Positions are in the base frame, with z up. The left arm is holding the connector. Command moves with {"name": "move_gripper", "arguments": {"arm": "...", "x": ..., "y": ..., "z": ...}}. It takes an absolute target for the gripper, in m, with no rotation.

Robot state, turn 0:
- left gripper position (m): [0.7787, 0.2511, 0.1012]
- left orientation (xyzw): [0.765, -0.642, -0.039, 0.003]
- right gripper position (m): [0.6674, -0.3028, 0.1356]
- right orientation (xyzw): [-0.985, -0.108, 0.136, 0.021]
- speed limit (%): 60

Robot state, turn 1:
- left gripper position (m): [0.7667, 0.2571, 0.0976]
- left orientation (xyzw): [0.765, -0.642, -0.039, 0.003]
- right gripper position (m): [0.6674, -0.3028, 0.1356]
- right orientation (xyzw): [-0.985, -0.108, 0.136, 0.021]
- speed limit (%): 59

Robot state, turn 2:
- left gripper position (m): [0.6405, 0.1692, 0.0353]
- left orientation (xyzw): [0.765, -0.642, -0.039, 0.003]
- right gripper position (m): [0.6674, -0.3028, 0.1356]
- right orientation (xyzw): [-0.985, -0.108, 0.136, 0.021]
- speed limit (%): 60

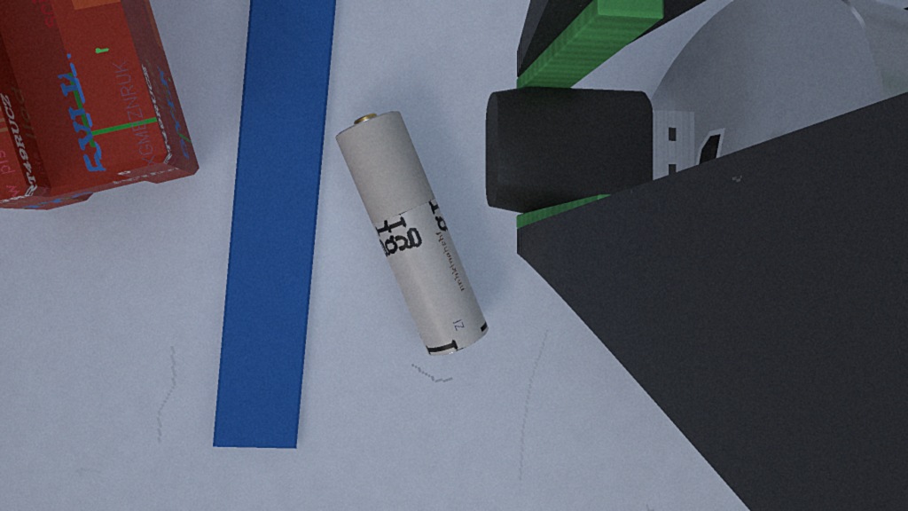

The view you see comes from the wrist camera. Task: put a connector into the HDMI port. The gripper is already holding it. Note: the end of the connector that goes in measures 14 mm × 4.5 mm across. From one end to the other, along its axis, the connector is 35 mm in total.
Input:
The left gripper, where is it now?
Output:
[0.6405, 0.1692, 0.0353]

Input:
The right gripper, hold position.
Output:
{"name": "move_gripper", "arguments": {"arm": "right", "x": 0.6674, "y": -0.3028, "z": 0.1356}}
